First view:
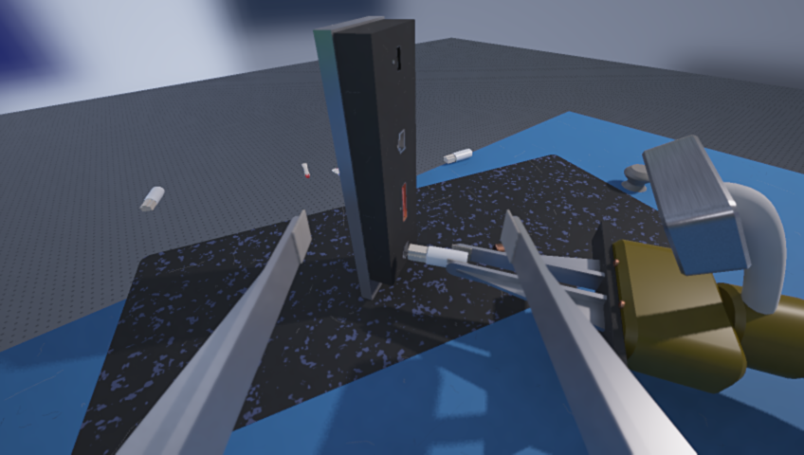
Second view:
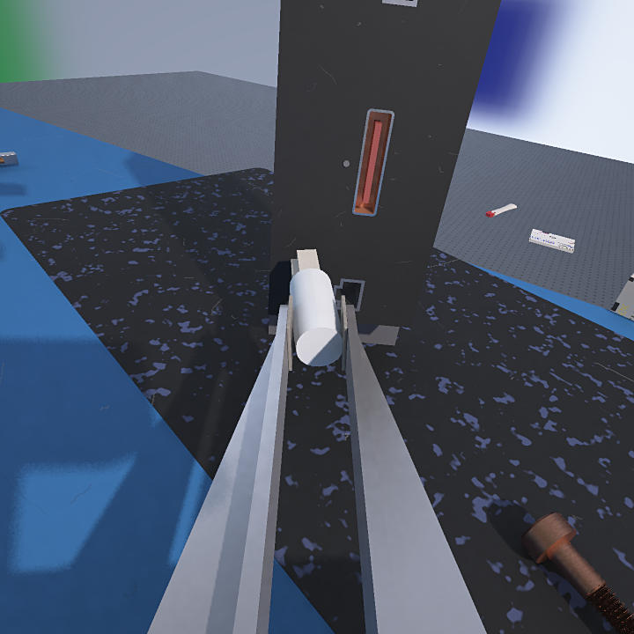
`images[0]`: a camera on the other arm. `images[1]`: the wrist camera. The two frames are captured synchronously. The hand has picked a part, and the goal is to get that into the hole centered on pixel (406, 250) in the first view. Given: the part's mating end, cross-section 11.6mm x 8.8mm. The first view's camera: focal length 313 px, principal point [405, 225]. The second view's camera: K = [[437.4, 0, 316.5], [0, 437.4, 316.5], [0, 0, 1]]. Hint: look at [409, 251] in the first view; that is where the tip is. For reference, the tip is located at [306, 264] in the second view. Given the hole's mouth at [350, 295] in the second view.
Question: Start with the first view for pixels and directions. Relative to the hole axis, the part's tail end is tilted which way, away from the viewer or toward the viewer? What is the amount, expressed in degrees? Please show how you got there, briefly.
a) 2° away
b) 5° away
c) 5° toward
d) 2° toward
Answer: If it were straight, the part would be seen about 74° from end-on
It's seen about 79° from end-on
Its tail end leans 79 - 74 = 5° away from the viewer, so its tip points toward the viewer
=> b
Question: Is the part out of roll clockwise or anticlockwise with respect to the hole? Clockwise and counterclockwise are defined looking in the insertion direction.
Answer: Anticlockwise
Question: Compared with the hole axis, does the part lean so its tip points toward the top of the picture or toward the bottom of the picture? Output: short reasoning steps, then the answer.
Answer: Tip at [409, 251]
30 mm back along its center line: [446, 258]
If it were straight, that would be at [445, 261]
The difference has a component of 3.2 px toward the top of the picture
At about 1.29 px/mm, that's 3.2 / 1.29 = 2.5 mm
Its tail end leans asin(2.5 / 30) = 5° that way, so its tip points toward the bottom of the picture
=> Down
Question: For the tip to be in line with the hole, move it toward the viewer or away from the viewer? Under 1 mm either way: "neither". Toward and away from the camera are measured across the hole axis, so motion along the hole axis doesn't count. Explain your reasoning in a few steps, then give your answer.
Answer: The first view: tip at [409, 251], hole at [406, 250]
The second view: tip at [306, 264], hole at [350, 295]
Let g be the gap along the axis, d the offset away from the first view's camera, and s the offset downward in the first view
s ≈ 0.9 mm
In the first view it looks 2.6 mm out along the axis: 0.96 g + 0.29 d = 2.6
In the second view it looks -12.2 mm out along the axis: 0.54 g + 0.71 d + 0.45 s = -12.2
Solving: g = 10.5 mm, d = -25.7 mm
=> Away
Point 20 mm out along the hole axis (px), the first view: [427, 255]
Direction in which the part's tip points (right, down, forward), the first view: [-0.97, -0.14, 0.21]
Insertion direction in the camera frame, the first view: [-0.93, -0.21, 0.31]
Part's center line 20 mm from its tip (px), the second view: [311, 295]
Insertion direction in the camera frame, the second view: [0.02, -0.58, 0.82]
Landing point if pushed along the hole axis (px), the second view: [307, 250]
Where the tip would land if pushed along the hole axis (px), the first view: [397, 248]
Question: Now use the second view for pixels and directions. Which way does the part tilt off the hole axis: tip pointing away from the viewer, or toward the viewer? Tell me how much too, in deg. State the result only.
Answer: 1° toward
